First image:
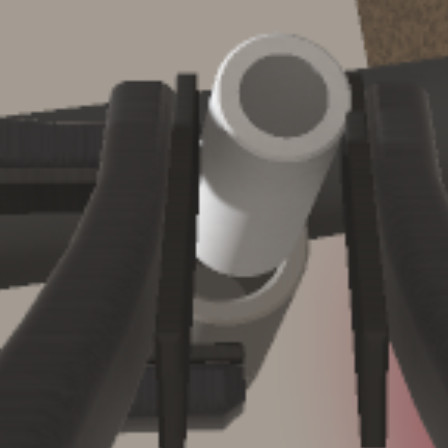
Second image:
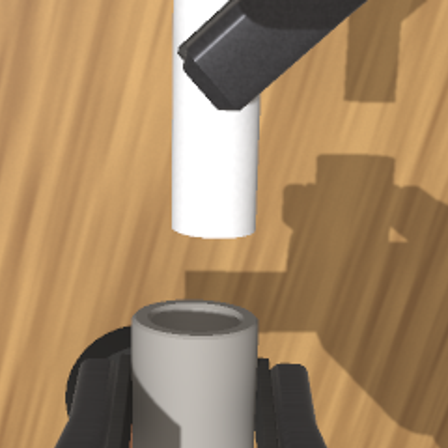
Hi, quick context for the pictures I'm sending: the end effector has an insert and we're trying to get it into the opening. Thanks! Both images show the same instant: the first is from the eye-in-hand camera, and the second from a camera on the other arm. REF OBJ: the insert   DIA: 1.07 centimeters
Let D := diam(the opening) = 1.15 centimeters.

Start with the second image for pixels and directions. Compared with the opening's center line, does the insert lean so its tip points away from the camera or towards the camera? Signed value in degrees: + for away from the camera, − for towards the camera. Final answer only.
0

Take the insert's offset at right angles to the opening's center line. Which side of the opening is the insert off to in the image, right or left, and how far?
Right, 2.1 mm
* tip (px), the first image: (241, 220)
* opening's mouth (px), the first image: (223, 240)
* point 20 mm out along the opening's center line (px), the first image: (248, 165)
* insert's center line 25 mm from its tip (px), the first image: (277, 114)
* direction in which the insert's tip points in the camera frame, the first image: [-0.23, 0.27, 0.94]
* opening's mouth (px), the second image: (195, 316)
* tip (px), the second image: (213, 228)
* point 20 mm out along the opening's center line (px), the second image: (198, 161)
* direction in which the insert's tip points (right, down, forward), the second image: [-0.05, 0.90, 0.43]
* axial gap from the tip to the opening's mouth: 11.7 mm
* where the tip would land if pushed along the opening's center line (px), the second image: (211, 316)
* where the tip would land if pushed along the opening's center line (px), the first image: (227, 261)

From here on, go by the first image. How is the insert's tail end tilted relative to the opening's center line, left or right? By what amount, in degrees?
0°
